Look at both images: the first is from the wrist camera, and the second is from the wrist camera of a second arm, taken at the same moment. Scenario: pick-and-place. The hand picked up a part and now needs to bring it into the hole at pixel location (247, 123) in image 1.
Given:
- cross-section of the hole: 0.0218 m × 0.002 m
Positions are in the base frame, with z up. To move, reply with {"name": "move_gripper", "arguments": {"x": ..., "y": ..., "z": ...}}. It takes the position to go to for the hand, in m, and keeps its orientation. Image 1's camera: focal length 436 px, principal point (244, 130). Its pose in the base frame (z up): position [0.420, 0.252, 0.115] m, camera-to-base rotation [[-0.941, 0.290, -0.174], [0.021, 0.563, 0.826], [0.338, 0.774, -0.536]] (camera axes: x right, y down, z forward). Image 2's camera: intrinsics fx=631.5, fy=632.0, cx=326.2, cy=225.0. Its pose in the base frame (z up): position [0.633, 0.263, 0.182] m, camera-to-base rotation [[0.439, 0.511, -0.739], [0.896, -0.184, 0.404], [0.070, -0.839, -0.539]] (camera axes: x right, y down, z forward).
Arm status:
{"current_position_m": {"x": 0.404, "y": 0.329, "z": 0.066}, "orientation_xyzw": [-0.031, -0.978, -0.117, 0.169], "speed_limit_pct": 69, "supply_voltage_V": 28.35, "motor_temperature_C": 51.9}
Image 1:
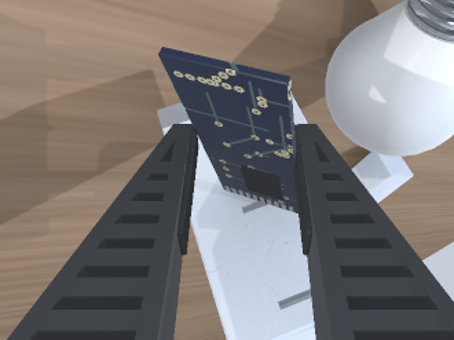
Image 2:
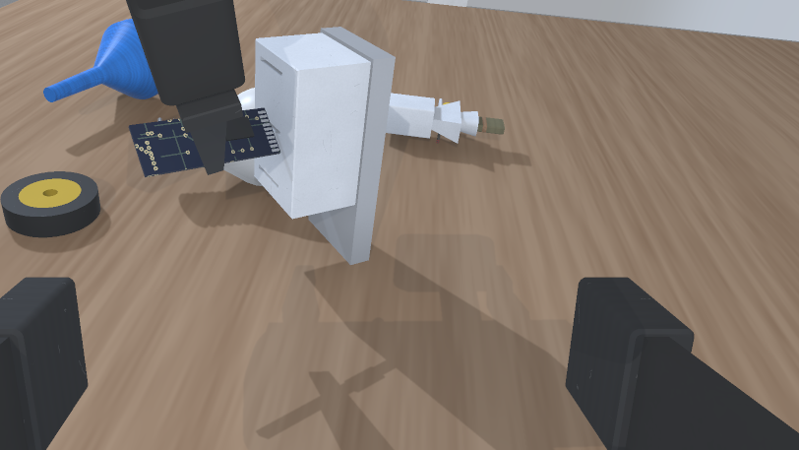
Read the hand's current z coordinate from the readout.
0.066 m
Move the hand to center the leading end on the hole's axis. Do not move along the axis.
{"name": "move_gripper", "arguments": {"x": 0.399, "y": 0.329, "z": 0.041}}
